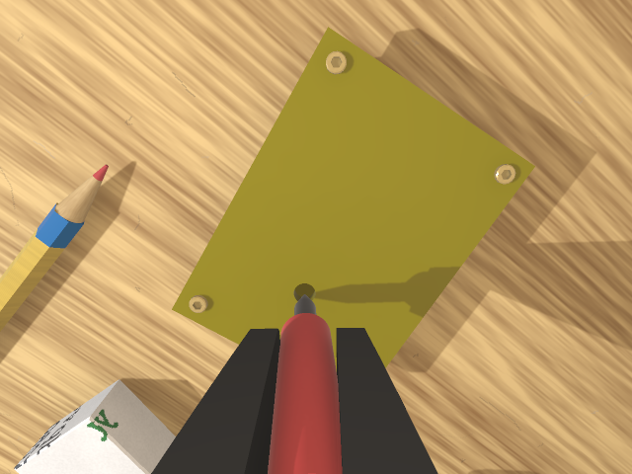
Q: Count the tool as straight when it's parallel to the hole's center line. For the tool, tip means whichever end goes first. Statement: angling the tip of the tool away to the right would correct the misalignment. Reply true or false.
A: true
